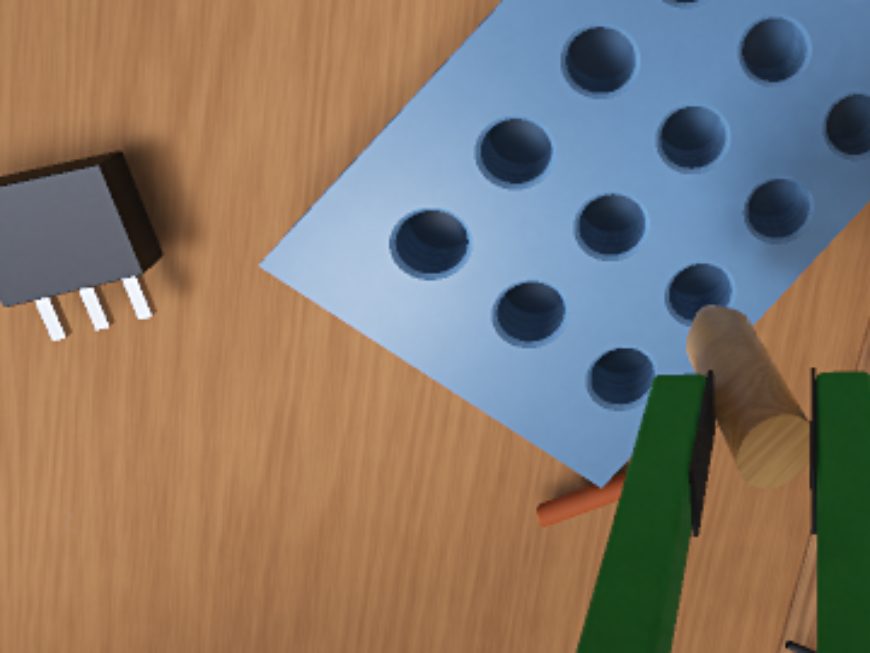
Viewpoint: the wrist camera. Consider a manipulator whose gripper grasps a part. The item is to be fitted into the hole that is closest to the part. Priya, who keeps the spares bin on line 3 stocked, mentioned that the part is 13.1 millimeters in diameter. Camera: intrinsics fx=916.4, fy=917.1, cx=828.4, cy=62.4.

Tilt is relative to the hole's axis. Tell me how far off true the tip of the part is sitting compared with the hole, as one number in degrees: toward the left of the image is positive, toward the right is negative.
8°
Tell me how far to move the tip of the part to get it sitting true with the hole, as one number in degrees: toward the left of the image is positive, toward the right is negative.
-8°
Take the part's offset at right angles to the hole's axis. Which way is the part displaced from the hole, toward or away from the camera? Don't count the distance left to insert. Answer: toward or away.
toward
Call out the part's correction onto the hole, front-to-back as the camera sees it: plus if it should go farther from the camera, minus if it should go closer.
+4.8 mm
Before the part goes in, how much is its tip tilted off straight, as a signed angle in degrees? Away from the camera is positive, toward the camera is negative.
-4°
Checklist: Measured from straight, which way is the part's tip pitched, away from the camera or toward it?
The tip is pitched 4° toward the camera.
